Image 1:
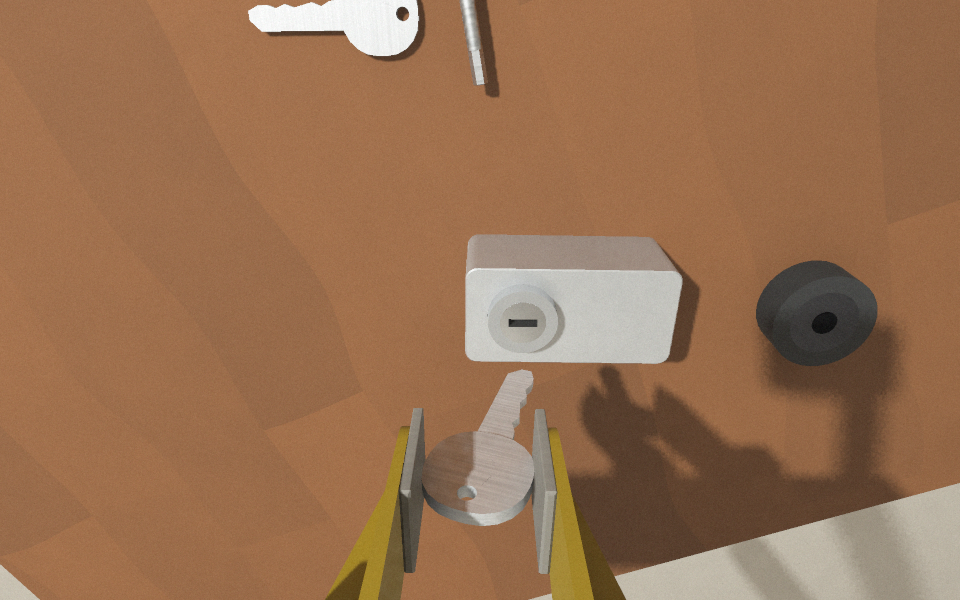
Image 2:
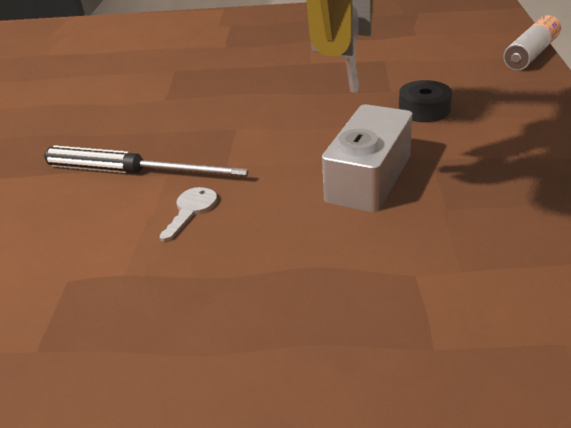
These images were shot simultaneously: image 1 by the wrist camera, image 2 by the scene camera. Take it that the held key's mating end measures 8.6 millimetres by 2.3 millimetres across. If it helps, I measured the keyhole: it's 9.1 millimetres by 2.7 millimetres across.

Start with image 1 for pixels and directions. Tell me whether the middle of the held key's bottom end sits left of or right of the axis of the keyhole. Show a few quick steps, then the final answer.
Tip at (526, 373), keyhole at (523, 323)
Gap along the axis ≈ 29.9 mm
Pushed straight in, it lands at (520, 320)
Its miss has a component of 2.3 px left
Scale that way ≈ 3.18 px/mm
Offset = 2.3 / 3.18 = 0.7 mm
Answer: left
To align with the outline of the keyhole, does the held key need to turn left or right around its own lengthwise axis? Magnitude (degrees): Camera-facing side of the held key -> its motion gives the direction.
0°
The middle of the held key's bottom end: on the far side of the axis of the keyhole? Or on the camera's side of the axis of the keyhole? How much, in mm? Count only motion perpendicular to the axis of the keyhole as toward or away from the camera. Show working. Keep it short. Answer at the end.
Image 1: tip at (526, 373), keyhole at (523, 323)
Image 2: tip at (355, 90), keyhole at (358, 138)
Let g be the gap along the axis, d the offset away from image 1's camera, and s the offset to the right in image 1
s ≈ -0.7 mm
In image 1 it looks 13.6 mm out along the axis: 0.49 g + 0.87 d = 13.6
In image 2 it looks 25.6 mm out along the axis: 0.86 g - 0.1 d + 0.49 s = 25.6
Solving: g = 30.0 mm, d = -1.3 mm
Answer: camera's side, 1.3 mm
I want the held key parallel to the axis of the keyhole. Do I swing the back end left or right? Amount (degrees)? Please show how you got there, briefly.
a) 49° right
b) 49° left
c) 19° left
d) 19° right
Tip at (526, 373)
50 mm back along its center line: (460, 513)
If it were straight, that would be at (543, 521)
The difference has a component of 82.3 px left
At about 5.15 px/mm, that's 82.3 / 5.15 = 16.0 mm
Its back end leans asin(16.0 / 50) = 19° that way, so its tip points right
Answer: d
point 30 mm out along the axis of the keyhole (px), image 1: (529, 377)
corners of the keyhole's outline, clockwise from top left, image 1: (508, 319), (537, 319), (537, 327), (508, 326)
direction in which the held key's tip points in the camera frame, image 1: [0.32, -0.43, 0.85]
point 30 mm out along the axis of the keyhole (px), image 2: (357, 90)
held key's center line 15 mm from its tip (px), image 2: (352, 69)
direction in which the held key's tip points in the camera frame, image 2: [0.19, 0.57, 0.80]
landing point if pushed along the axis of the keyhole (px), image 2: (355, 138)
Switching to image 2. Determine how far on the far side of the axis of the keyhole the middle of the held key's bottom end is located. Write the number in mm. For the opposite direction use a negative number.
-0.5
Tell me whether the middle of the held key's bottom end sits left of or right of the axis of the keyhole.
left
